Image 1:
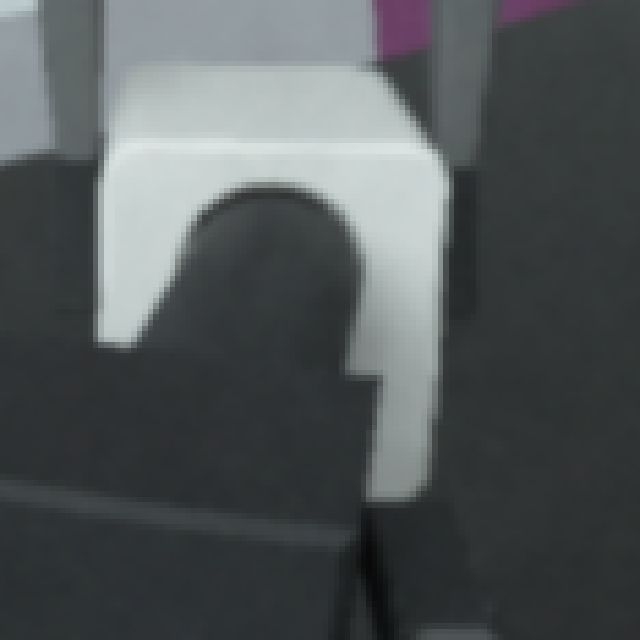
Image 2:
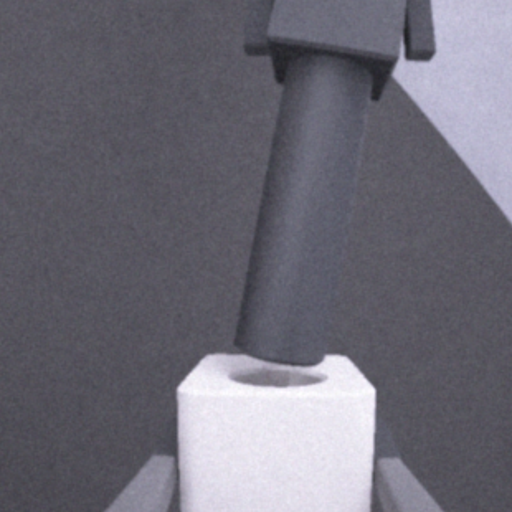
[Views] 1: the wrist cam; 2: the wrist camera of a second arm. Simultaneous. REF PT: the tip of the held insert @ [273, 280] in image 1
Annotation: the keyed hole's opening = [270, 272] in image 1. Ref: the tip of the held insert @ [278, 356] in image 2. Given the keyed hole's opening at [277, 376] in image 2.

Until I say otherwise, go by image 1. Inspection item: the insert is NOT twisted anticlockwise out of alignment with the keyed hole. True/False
True
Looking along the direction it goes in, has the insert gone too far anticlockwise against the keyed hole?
No
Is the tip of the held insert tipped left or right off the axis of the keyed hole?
right
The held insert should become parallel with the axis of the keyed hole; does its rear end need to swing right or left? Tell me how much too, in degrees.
right, 9 deg
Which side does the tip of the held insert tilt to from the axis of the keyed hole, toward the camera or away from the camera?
away
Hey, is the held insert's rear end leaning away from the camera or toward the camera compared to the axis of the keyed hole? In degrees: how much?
toward, 3 deg
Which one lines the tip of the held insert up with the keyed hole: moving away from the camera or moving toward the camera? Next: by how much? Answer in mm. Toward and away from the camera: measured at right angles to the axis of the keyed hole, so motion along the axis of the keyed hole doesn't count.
away, 0.6 mm
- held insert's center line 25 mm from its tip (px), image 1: [248, 344]
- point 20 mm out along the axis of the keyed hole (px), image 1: [281, 324]
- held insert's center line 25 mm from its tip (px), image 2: [297, 255]
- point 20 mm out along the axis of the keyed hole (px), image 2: [278, 296]
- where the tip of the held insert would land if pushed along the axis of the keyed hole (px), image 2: [278, 377]
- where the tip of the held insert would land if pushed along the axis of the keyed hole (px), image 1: [270, 267]
